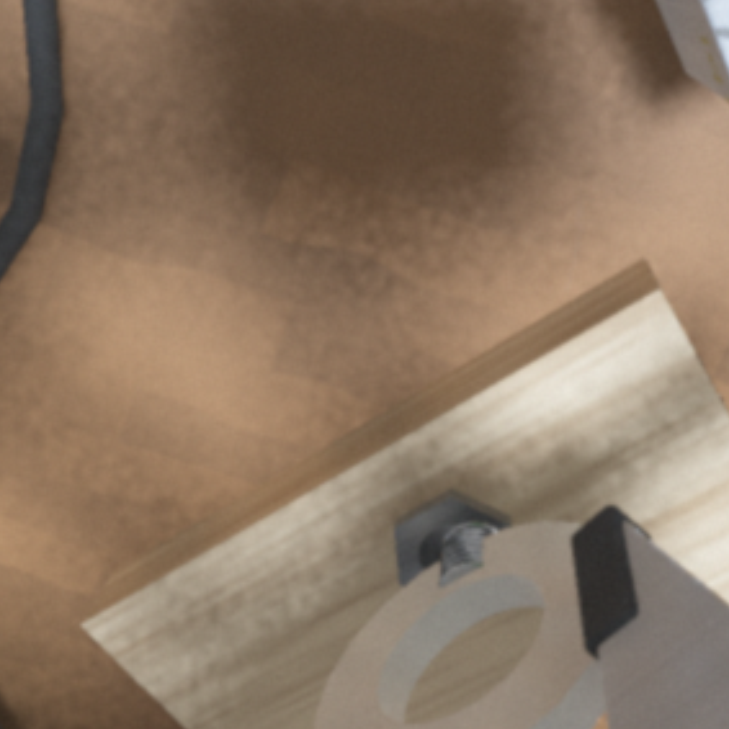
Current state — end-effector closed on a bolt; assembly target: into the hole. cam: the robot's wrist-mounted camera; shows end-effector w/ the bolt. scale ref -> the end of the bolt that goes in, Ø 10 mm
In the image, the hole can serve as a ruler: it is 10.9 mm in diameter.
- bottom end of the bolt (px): (474, 548)
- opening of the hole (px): (454, 555)
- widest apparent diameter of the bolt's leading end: 64 px
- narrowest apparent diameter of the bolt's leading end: 54 px
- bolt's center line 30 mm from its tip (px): (471, 681)
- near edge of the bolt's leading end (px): (476, 521)
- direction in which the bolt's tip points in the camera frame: [0.02, -0.53, 0.85]
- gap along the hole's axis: 0.23 cm
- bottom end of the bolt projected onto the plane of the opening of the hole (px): (474, 540)
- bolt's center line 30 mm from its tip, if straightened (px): (468, 677)
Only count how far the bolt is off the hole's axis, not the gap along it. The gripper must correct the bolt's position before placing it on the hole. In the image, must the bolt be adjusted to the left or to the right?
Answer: To the left
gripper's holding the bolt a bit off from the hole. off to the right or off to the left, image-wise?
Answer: to the right
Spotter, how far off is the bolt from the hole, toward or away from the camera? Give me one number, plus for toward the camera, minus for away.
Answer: +3.0 mm
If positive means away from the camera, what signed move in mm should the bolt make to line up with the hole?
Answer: +3.0 mm
